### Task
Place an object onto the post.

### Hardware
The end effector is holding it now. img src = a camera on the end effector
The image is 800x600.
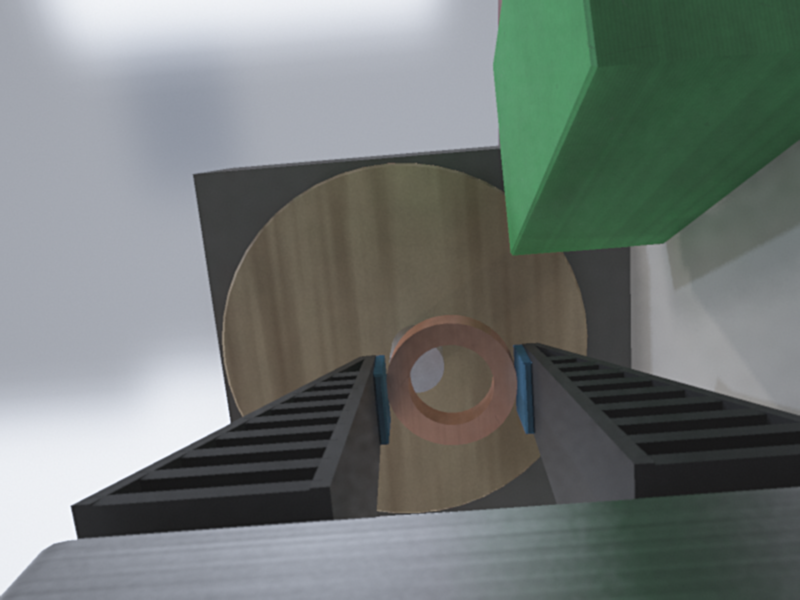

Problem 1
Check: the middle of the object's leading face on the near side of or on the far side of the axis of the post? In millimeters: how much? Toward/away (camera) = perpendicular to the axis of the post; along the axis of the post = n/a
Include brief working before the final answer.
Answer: Leading end at x=451, y=374, post at x=416, y=366
Gap along the axis ≈ 34.8 mm
Pushed straight on, it lands at x=446, y=333
Its miss has a component of 31.7 px to the near side
Scale that way ≈ 3.34 px/mm
Offset = 31.7 / 3.34 = 9.5 mm
So: 9.5 mm to the near side
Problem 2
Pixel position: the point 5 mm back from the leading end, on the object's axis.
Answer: x=451, y=382
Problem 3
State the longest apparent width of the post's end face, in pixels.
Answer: 55
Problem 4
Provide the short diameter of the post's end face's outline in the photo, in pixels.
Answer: 52
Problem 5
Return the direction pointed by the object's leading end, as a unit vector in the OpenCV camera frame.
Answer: [0.07, -0.26, 0.96]
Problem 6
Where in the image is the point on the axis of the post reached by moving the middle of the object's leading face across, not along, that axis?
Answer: x=415, y=413
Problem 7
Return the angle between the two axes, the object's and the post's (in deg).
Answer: 4
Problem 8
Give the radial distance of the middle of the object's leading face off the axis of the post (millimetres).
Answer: 13.0
